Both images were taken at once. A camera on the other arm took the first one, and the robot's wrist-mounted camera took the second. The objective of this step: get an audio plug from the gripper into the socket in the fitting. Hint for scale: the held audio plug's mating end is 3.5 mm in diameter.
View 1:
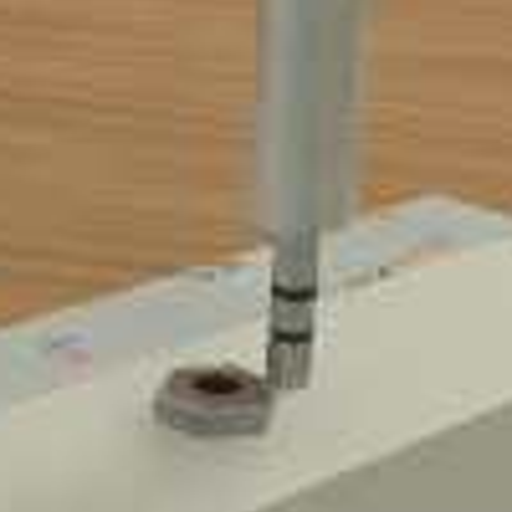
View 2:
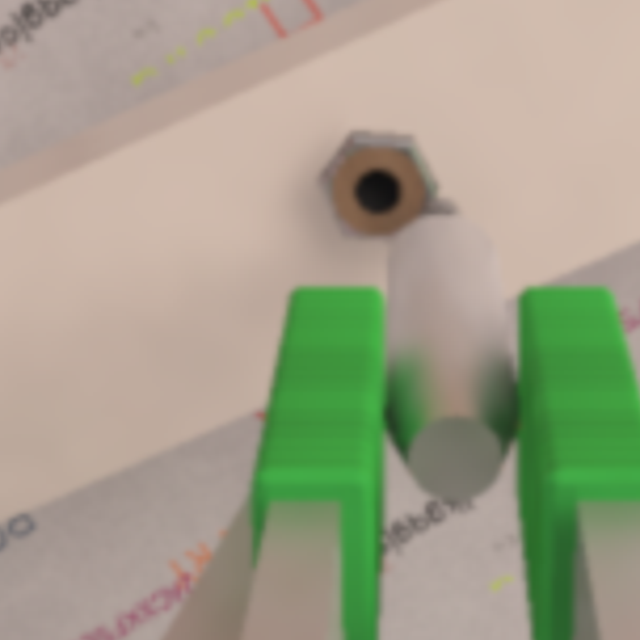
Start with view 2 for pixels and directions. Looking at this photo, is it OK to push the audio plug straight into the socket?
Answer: Not yet. Shift the audio plug 5.1 mm to the left and 1.9 mm toward the viewer. Then slide it straight in.
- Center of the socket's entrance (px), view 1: (217, 385)
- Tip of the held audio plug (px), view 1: (287, 386)
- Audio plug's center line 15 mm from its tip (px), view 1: (299, 203)
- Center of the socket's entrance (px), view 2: (378, 191)
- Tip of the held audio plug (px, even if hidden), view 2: (439, 215)
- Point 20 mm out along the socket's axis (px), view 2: (373, 265)
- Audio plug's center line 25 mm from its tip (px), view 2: (446, 314)
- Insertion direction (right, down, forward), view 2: [0.00, -0.30, 0.95]
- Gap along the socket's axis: 0.2 mm
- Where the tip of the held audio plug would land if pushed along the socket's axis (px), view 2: (439, 215)
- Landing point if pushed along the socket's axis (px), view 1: (287, 388)
